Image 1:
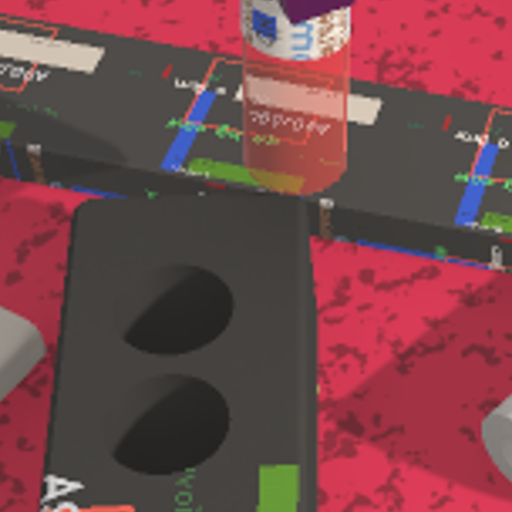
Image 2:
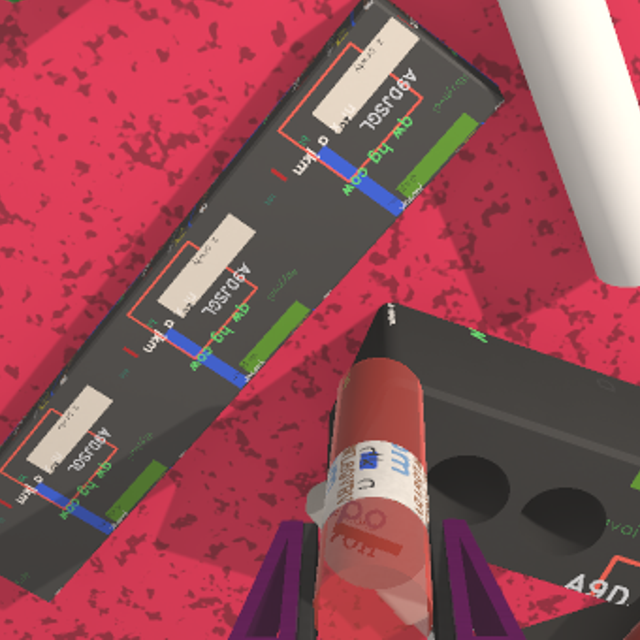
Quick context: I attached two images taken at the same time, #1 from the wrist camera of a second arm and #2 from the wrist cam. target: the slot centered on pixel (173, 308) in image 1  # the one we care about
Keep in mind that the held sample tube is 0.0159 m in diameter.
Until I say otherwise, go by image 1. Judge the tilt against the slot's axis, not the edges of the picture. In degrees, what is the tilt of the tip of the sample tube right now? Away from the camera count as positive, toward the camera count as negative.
-4°
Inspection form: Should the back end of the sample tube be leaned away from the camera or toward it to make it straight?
The back end should be leaned 4° toward the camera.
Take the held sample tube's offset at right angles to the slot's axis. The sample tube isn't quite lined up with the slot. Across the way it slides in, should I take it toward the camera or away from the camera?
toward
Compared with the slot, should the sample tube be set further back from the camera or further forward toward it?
Further forward
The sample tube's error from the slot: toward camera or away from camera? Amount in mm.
Away from camera, 23 mm.
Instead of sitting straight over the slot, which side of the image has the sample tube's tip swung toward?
Left
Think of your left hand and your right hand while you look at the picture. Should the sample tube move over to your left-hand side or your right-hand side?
It should move over to the left-hand side.
